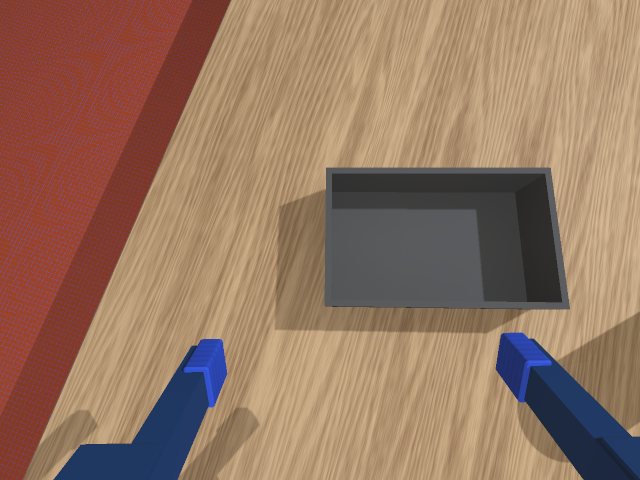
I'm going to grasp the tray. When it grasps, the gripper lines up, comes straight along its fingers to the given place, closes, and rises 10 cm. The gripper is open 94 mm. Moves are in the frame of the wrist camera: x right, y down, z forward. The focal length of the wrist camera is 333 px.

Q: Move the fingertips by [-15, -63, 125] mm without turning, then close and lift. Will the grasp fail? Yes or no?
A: No

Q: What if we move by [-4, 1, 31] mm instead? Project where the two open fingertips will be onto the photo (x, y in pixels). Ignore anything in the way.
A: [236, 334] and [451, 330]

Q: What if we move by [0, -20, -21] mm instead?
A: [204, 311] and [536, 303]

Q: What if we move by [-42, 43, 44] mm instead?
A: [164, 413] and [359, 410]

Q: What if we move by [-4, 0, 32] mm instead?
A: [237, 331] and [450, 327]
